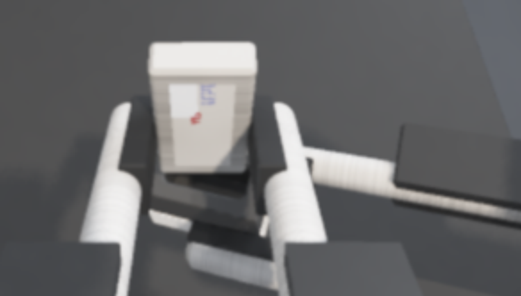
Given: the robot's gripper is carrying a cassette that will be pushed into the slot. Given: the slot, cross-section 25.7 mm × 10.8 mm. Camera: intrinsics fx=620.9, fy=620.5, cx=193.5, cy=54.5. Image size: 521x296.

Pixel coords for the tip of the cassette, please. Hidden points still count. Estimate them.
(202, 159)
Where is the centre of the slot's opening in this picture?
(206, 173)
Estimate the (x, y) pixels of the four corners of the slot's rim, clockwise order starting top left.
(173, 149), (252, 167), (242, 199), (161, 179)
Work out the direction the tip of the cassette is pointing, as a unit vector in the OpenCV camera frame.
[0.01, 0.62, 0.79]
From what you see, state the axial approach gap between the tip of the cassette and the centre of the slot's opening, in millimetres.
14
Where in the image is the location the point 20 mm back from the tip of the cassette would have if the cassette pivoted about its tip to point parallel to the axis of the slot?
(192, 123)
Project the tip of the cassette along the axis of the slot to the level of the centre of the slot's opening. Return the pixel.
(208, 181)
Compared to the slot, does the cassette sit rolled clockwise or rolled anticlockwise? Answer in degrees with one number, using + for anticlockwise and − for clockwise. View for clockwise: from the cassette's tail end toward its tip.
18
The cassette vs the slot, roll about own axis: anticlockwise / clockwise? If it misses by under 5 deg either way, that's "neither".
Anticlockwise
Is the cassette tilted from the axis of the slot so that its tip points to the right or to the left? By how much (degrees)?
7 deg left
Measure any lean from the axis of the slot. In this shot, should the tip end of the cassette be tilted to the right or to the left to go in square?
It should be tilted to the right.
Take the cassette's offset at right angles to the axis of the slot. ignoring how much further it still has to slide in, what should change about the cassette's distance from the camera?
make it farther
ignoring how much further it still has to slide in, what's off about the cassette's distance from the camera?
it's too close
